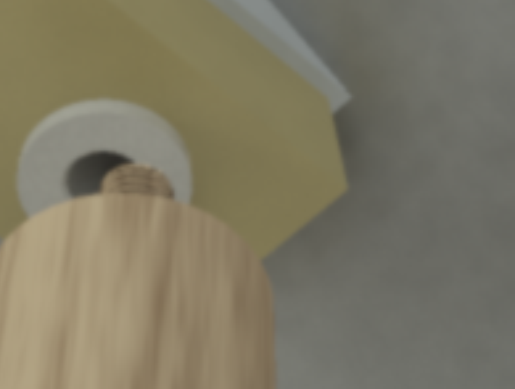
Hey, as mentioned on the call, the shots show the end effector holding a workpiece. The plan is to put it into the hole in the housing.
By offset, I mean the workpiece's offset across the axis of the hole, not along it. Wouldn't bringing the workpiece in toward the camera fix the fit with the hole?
No
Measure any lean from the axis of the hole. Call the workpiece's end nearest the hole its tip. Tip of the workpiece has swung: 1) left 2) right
2
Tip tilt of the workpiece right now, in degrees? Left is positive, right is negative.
-2°
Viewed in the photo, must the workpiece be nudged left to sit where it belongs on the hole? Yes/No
Yes
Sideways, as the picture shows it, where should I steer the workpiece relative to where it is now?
Further left
